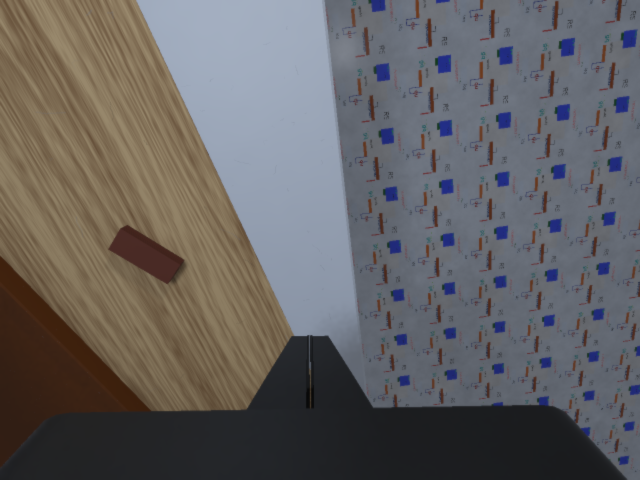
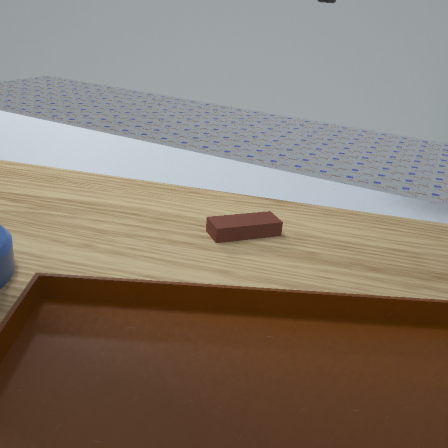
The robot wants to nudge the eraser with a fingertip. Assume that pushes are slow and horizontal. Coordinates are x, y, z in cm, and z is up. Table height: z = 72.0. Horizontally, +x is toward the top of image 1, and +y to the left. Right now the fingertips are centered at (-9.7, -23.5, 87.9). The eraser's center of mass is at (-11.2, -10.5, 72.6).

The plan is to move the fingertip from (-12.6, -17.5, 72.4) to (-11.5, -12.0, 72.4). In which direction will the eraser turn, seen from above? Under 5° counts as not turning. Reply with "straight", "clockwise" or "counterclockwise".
straight
